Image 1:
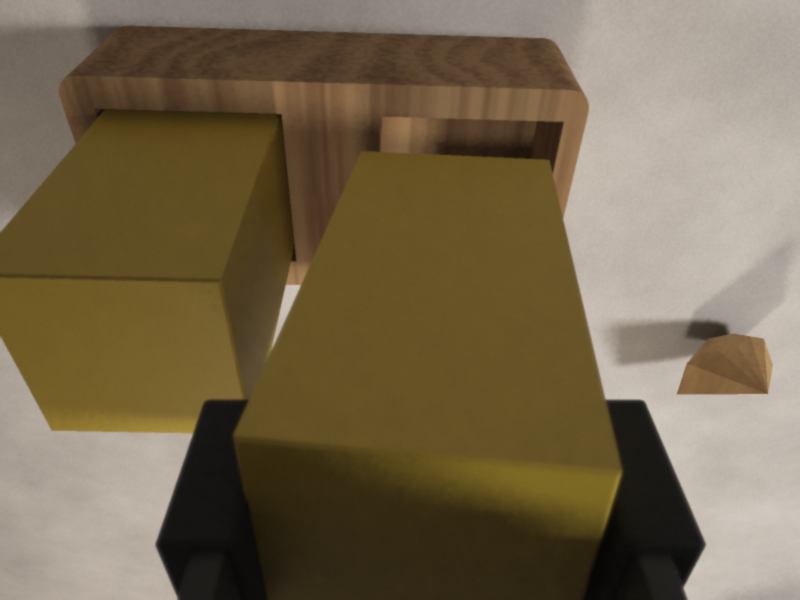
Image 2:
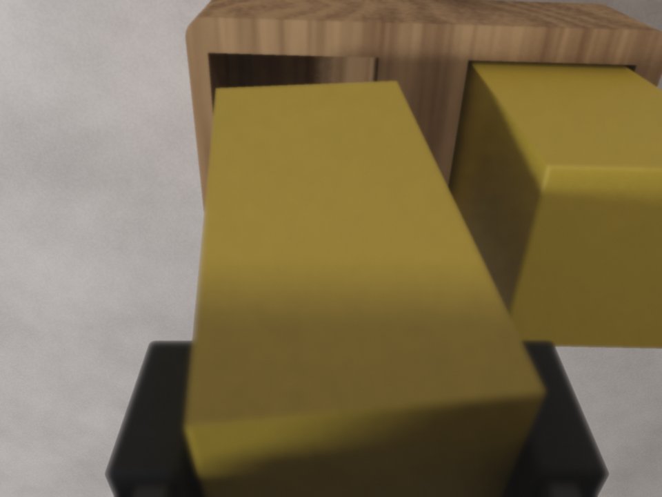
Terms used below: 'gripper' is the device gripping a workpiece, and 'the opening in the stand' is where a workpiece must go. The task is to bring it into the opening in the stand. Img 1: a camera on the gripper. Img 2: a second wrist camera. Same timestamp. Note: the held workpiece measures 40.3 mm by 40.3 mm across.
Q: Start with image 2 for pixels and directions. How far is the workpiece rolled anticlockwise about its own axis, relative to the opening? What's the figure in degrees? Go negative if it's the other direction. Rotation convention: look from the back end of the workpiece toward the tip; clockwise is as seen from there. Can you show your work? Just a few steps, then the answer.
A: Across its tip, its midline runs from (227, 166) to (387, 157)
Matched to the opening, that would run from (227, 164) to (387, 159)
So it's rolled about 2° anticlockwise
So: 2
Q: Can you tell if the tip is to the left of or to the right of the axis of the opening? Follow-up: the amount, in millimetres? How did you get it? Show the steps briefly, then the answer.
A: Tip at (308, 161), opening at (293, 135)
Gap along the axis ≈ 16.8 mm
Pushed straight in, it lands at (310, 135)
Its miss has a component of 16.5 px to the right
Scale that way ≈ 3.7 px/mm
Offset = 16.5 / 3.7 = 4.5 mm
So: 4.5 mm right
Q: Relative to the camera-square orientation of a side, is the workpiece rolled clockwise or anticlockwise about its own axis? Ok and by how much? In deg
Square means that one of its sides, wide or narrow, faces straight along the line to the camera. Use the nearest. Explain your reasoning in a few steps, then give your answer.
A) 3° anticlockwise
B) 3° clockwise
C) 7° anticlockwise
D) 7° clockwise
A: Across its tip, its midline runs from (227, 166) to (387, 157)
Square to the camera, that would run from (229, 174) to (387, 149)
So it's rolled about 7° clockwise
So: D
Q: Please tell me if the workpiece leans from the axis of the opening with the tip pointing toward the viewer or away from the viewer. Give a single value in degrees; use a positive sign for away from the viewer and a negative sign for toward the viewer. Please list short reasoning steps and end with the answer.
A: If it were straight, the workpiece would be seen about 25° from end-on
It's seen about 32° from end-on
Its back end leans 32 - 25 = 7° away from the viewer, so its tip points toward the viewer
So: -7
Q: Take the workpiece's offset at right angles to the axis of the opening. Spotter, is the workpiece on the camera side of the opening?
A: Yes
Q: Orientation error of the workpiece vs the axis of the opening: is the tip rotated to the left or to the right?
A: left
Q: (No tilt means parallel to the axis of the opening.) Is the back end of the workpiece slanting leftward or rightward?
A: It slants rightward.
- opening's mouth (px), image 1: (463, 198)
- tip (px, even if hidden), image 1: (449, 237)
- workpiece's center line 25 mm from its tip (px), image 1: (443, 296)
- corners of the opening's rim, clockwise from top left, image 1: (379, 116), (564, 121), (533, 267), (378, 263)
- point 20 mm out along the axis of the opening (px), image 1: (469, 245)
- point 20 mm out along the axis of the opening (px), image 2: (289, 167)
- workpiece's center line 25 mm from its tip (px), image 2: (318, 223)
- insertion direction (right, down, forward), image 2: [0.00, -0.55, 0.83]
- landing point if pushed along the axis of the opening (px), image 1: (445, 199)
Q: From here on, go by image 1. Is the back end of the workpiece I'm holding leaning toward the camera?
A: Yes.
